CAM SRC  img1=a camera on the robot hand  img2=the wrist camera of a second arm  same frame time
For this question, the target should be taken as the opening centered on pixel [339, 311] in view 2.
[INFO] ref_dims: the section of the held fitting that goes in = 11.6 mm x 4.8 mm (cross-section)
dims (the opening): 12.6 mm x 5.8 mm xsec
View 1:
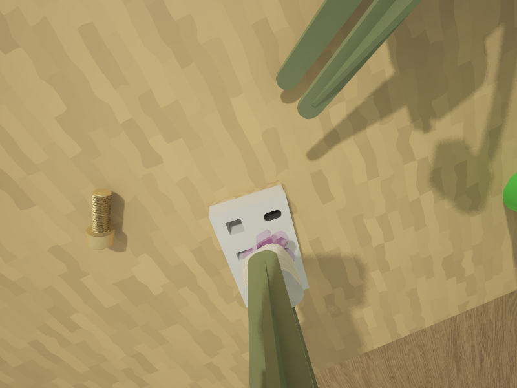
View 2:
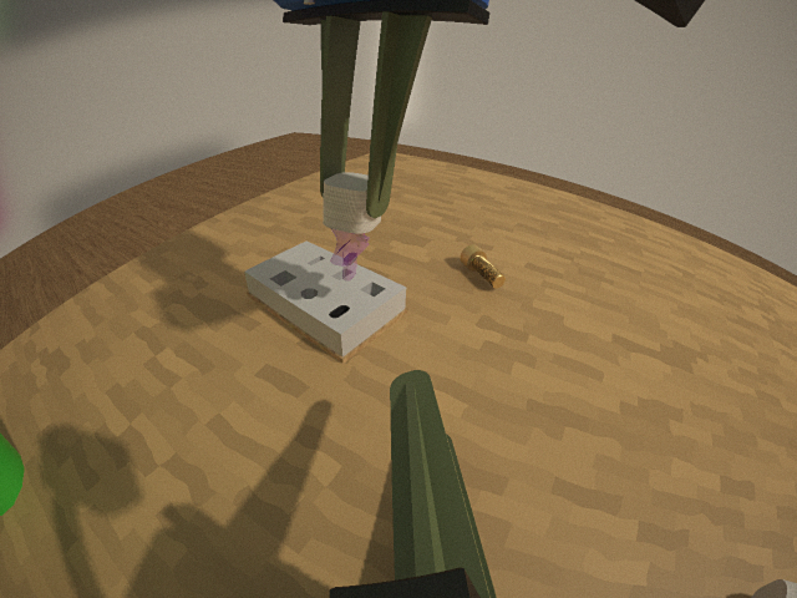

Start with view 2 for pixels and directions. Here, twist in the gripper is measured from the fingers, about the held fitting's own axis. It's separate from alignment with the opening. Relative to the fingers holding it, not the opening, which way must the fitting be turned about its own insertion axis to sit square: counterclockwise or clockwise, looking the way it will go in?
Clockwise
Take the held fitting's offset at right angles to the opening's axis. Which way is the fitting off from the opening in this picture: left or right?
right
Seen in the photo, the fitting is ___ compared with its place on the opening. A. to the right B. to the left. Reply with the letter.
A
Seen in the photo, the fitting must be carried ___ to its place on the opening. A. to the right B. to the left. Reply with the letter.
B
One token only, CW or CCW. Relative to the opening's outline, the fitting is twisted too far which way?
CCW
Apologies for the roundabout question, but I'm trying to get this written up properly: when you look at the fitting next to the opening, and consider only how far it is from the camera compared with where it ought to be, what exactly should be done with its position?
Move it closer to the camera
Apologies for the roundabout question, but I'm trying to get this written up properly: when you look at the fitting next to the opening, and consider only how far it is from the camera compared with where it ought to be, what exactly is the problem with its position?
It's too far from the camera
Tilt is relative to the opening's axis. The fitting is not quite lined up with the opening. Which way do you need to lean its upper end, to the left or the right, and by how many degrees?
To the left, 4°
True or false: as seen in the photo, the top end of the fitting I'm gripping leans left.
False
